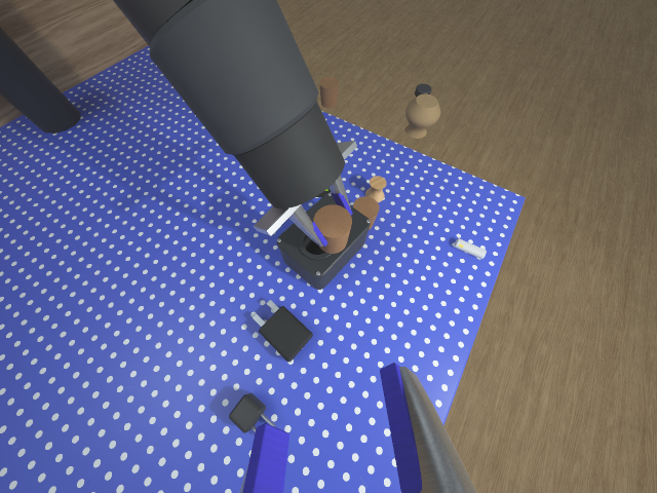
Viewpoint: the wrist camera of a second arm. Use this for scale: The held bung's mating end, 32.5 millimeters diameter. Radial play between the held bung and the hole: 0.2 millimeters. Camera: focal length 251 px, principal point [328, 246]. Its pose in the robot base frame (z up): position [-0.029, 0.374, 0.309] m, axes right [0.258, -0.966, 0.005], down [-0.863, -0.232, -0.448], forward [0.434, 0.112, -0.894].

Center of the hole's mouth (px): [317, 241]
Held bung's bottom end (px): [332, 240]
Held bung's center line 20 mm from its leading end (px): [332, 230]
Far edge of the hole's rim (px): [317, 229]
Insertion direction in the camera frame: [0.00, 0.45, 0.89]
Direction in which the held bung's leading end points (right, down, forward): [0.01, 0.44, 0.90]
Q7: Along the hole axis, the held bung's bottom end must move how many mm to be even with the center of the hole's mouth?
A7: Hard to tell at this size: roughly 5 to 35 mm. A closer look would help.
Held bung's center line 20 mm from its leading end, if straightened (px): [332, 230]
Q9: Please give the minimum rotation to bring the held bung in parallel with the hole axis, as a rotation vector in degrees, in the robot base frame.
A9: [0, 1, 0]
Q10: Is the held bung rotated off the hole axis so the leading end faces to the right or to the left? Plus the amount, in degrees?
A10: Right, 1°
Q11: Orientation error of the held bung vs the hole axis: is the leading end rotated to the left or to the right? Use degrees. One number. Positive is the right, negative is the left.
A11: 1
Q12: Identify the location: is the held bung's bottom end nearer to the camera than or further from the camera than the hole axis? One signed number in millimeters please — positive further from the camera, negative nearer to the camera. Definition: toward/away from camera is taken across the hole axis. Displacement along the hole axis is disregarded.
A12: -13.4
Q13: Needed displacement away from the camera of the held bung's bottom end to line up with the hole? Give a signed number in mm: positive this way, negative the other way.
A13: 13.4
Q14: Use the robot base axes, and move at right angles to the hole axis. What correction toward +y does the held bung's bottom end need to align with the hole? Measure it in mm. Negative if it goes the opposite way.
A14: 19.4
